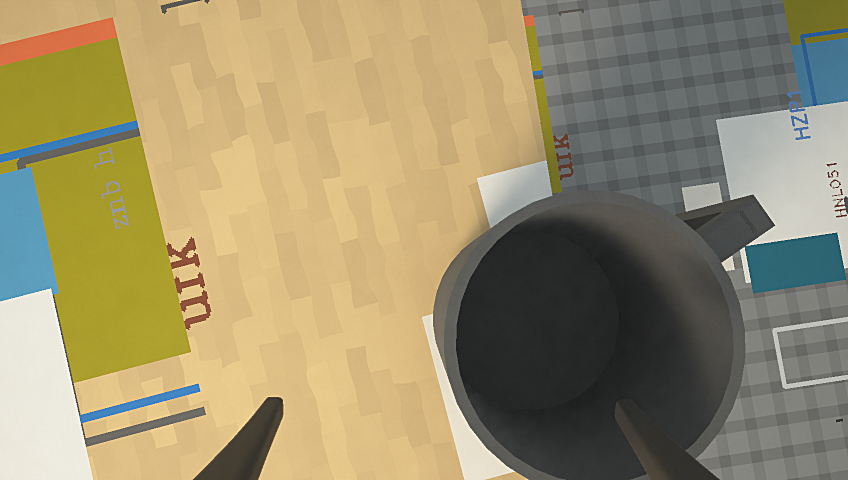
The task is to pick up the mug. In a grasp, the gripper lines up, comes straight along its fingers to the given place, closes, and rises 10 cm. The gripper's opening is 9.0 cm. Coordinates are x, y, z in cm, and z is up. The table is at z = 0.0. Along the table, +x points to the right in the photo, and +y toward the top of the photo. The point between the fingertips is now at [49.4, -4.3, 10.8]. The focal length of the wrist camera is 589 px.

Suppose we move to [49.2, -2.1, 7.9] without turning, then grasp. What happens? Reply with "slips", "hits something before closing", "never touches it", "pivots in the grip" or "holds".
holds
